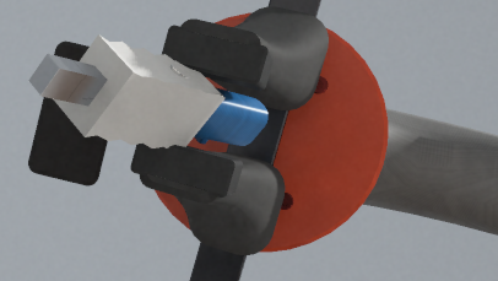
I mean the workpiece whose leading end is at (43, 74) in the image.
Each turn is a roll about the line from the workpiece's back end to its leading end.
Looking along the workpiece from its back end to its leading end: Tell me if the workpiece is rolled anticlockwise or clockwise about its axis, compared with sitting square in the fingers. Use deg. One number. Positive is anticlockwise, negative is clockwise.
28
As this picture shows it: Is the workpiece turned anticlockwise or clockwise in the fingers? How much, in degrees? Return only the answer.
28° clockwise
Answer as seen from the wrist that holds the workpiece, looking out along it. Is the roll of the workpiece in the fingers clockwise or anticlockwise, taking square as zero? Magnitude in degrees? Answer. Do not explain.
28° anticlockwise
